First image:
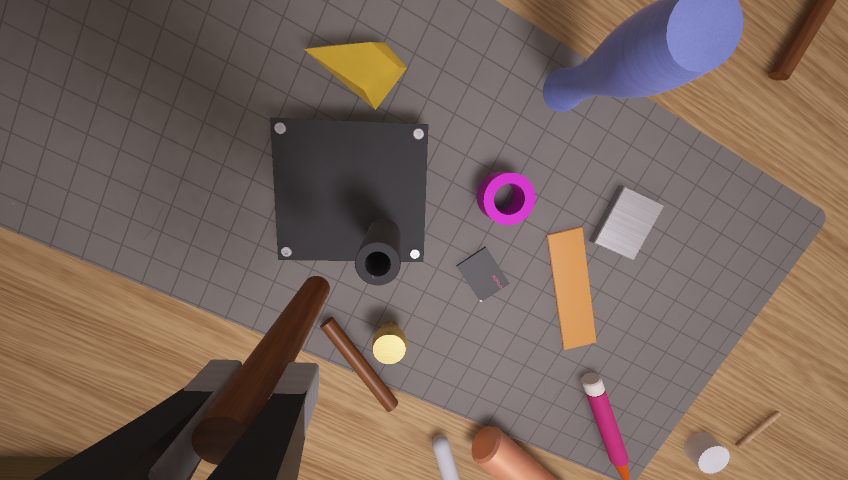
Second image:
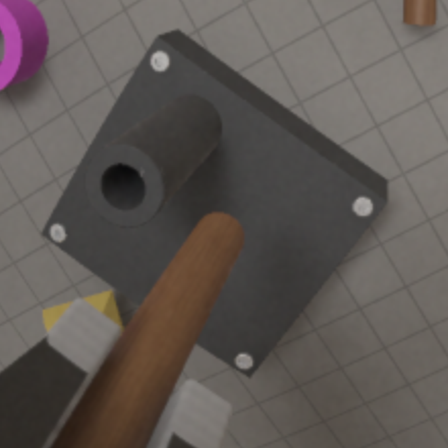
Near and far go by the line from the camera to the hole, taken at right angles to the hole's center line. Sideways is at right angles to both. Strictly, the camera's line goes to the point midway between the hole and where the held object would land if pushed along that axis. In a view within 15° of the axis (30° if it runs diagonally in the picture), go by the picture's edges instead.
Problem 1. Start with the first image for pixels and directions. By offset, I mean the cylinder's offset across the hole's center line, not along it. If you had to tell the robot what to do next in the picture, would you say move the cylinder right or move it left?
I'd say move it right.
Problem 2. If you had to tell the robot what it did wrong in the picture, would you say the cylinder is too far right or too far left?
I'd say it's too far left.
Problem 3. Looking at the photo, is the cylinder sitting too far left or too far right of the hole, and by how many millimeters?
Too far left, 18.8 mm
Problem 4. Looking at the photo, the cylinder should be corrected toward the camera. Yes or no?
Yes
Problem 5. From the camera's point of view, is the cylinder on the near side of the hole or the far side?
The far side.
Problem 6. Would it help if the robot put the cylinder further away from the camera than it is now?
No
